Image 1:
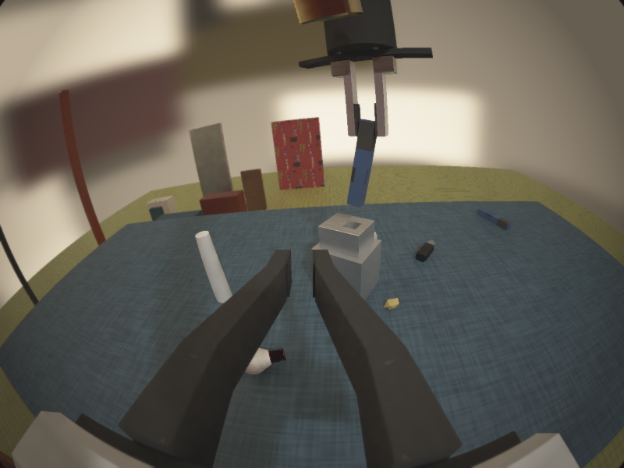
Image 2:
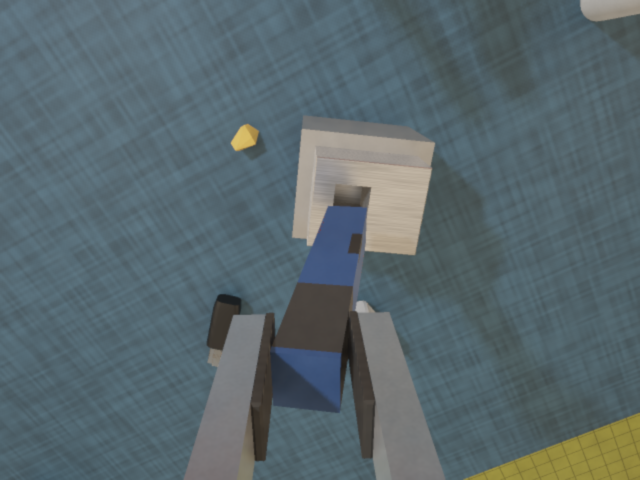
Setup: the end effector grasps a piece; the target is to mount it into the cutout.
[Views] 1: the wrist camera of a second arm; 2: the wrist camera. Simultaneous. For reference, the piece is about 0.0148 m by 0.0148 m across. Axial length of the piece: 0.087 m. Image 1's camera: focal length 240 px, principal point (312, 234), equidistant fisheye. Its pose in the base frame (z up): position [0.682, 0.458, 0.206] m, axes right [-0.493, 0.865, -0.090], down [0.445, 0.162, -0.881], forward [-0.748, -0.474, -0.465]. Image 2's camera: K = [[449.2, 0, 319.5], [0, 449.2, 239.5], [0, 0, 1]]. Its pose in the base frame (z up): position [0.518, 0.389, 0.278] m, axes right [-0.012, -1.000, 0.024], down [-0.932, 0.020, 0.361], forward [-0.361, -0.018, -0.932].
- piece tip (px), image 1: (355, 203)
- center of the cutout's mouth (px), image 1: (352, 225)
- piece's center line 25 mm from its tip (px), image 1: (359, 181)
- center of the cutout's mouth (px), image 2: (351, 202)
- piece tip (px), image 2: (347, 224)
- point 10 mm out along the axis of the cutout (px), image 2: (353, 209)
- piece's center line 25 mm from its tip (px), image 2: (339, 253)
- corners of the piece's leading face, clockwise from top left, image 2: (328, 205), (367, 207), (365, 243), (328, 240)
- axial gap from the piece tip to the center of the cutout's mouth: 25 mm
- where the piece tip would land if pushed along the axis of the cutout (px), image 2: (342, 205)
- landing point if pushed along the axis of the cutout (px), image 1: (355, 225)
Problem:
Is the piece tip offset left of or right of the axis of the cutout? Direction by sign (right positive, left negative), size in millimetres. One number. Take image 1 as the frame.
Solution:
4
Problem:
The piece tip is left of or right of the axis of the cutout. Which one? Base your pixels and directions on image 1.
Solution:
right
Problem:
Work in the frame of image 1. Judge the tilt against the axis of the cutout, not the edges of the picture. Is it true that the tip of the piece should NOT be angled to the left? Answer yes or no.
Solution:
yes
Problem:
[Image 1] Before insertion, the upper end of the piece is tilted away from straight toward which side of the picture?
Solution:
Right
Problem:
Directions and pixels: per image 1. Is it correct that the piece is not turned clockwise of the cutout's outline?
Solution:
Yes
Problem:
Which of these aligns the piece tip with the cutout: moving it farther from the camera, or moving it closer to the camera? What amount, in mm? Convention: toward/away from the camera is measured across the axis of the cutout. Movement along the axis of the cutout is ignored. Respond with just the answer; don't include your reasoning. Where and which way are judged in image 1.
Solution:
0 mm
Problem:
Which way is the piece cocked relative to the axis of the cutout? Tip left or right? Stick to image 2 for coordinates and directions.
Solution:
right
